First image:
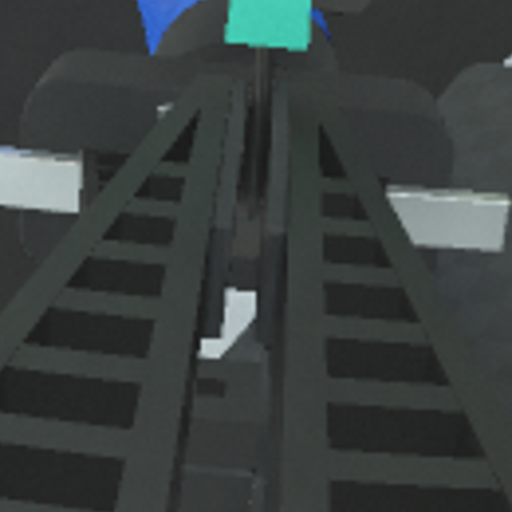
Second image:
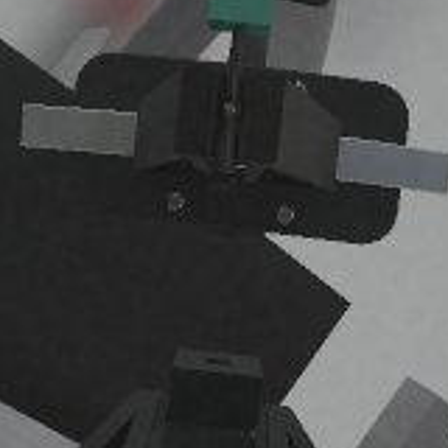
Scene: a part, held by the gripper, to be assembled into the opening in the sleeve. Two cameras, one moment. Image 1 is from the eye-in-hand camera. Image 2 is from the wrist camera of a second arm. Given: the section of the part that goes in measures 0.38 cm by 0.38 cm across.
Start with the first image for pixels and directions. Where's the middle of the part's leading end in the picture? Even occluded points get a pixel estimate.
(244, 253)
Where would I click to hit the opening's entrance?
(211, 387)
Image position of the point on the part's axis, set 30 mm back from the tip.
(266, 41)
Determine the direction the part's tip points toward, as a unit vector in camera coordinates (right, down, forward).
[-0.09, 0.93, 0.35]
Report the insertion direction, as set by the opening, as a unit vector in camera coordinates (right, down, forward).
[-0.09, 0.93, 0.35]
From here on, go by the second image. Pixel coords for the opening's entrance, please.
(218, 361)
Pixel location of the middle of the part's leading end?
(217, 221)
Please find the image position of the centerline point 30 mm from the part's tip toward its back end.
(238, 36)
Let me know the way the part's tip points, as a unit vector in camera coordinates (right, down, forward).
[-0.11, 0.97, 0.20]
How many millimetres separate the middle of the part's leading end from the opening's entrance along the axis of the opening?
22.8 mm
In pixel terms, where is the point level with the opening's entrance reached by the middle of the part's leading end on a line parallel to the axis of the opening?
(201, 360)
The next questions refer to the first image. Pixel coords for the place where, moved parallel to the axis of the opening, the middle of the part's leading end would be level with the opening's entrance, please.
(230, 388)
